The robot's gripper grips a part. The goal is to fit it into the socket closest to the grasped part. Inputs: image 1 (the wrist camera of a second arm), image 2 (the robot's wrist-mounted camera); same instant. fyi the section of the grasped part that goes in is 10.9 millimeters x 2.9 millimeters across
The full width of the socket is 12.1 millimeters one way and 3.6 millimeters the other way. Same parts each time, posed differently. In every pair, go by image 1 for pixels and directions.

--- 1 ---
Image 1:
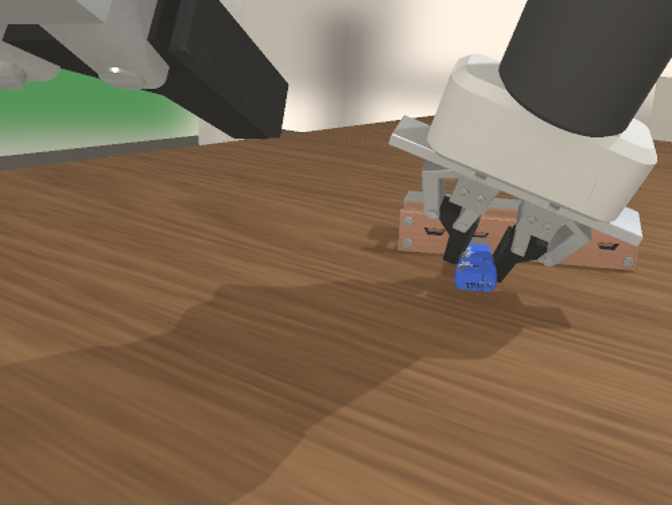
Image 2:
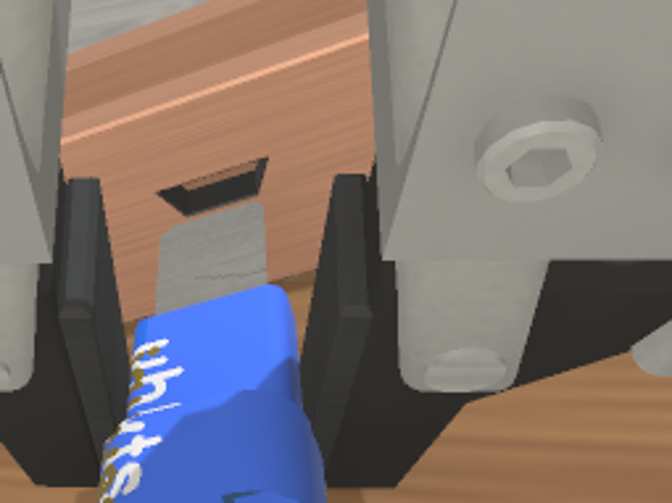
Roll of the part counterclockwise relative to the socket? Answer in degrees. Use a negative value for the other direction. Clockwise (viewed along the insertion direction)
0

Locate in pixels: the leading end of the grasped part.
(477, 239)

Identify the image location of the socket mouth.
(477, 235)

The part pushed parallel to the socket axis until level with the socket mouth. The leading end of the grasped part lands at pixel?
(477, 235)

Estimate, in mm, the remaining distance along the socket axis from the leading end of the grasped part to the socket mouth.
7 mm

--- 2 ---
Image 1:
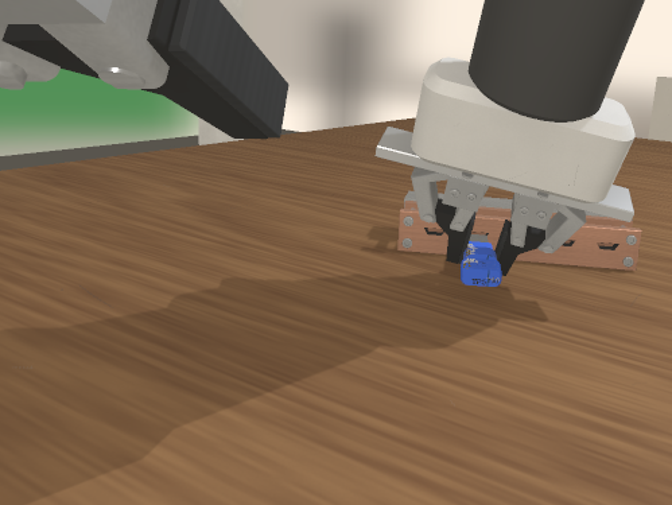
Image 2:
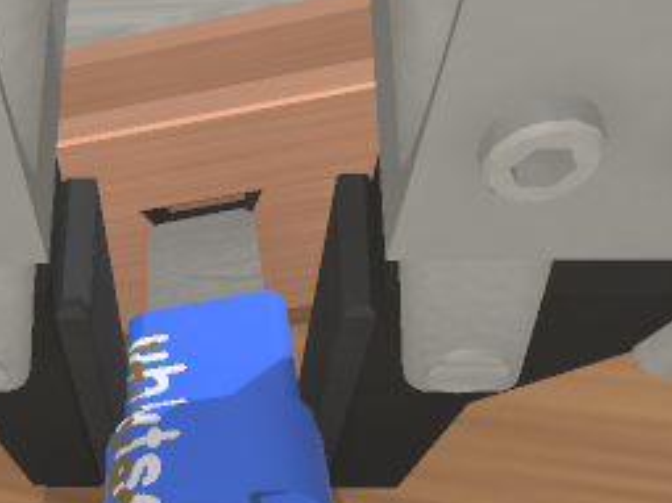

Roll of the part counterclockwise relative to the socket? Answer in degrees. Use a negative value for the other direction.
0

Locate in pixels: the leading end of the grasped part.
(477, 236)

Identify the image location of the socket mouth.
(477, 235)

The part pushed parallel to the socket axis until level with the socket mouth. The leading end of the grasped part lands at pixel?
(477, 235)

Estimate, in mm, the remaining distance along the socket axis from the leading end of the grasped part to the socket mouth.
1 mm

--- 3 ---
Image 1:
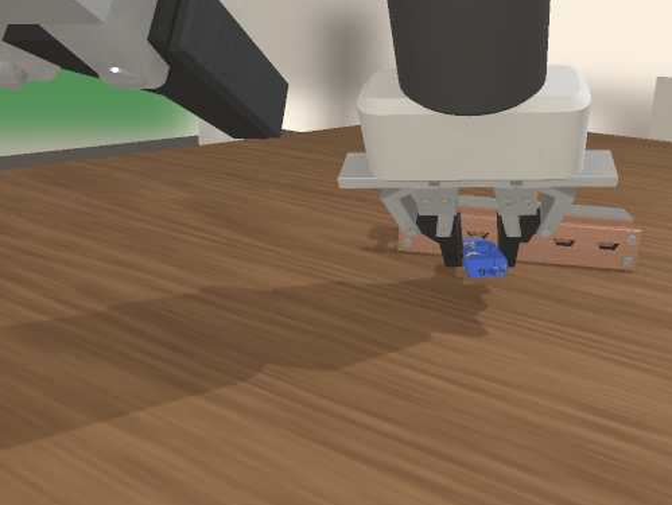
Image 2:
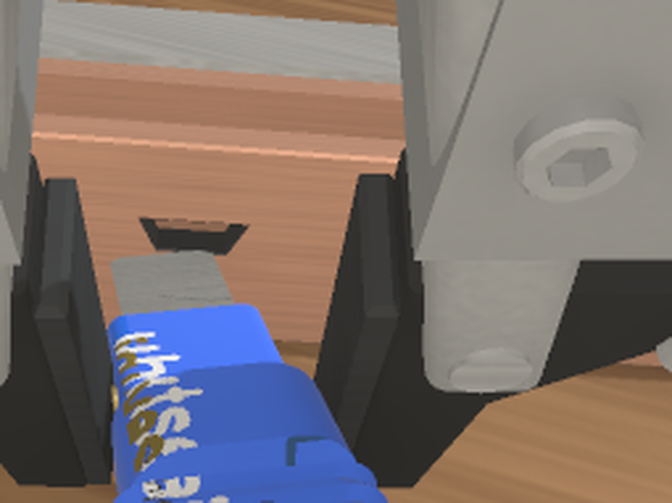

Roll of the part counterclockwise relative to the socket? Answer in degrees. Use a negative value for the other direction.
6

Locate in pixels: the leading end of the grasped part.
(471, 238)

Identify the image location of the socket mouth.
(477, 235)

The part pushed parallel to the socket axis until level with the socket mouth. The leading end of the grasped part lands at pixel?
(471, 233)

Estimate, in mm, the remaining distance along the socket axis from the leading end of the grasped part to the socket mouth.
9 mm

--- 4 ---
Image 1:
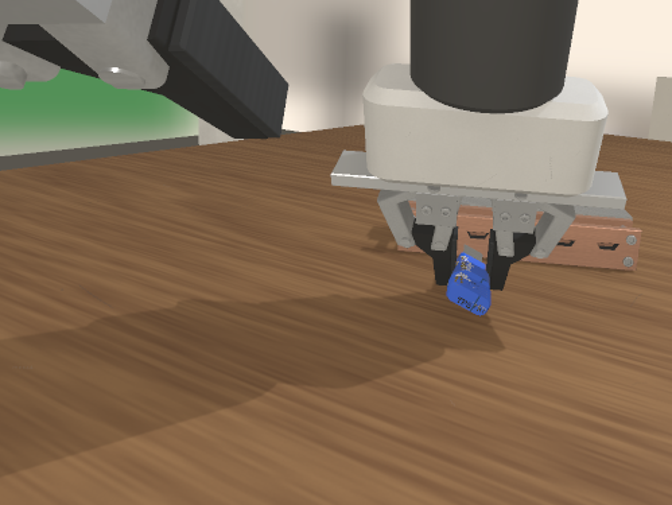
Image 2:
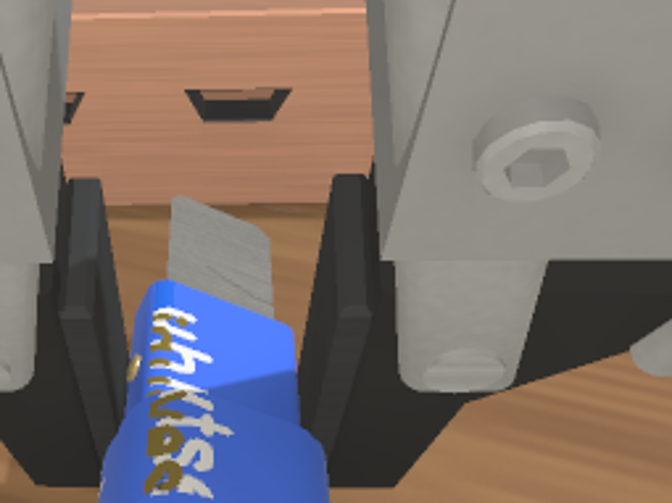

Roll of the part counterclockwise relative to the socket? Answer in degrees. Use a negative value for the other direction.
-25

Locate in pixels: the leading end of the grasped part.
(472, 250)

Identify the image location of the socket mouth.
(477, 235)

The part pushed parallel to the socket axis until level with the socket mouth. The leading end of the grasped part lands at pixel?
(473, 235)

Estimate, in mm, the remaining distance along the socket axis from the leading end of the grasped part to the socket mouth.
25 mm
